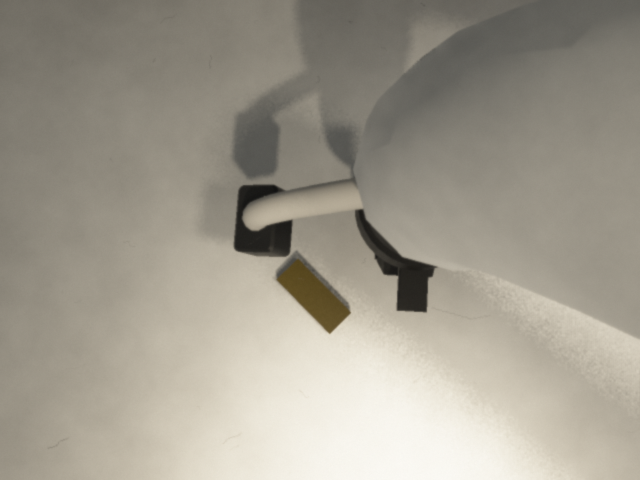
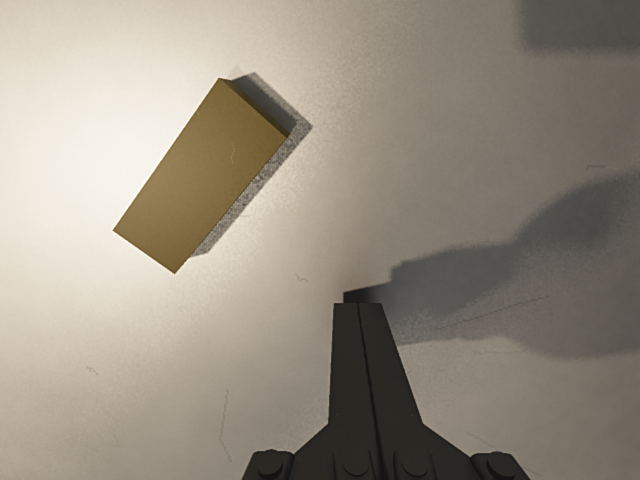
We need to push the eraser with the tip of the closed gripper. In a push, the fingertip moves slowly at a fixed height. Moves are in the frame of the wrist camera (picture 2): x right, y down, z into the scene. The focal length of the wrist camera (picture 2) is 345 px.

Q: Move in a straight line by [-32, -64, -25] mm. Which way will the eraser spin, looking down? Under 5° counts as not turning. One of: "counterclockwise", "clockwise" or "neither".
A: counterclockwise

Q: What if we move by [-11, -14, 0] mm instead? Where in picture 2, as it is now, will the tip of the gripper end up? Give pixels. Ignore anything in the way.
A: [325, 293]

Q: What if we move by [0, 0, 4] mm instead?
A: [355, 328]

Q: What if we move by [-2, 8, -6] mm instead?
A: [353, 363]

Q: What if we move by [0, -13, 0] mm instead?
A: [356, 295]

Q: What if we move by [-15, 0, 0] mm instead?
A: [312, 332]
